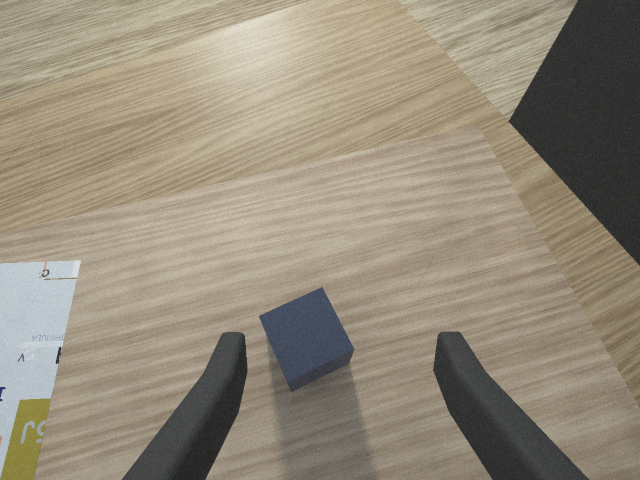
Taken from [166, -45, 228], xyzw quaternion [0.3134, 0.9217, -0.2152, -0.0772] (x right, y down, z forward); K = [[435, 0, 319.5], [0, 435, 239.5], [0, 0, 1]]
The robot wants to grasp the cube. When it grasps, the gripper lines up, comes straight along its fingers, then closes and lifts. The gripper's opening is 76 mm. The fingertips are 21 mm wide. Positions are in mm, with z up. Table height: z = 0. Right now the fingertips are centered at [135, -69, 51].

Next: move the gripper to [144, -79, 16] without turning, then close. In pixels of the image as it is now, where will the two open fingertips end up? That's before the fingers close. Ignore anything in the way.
[230, 364] and [389, 363]

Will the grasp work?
Yes.
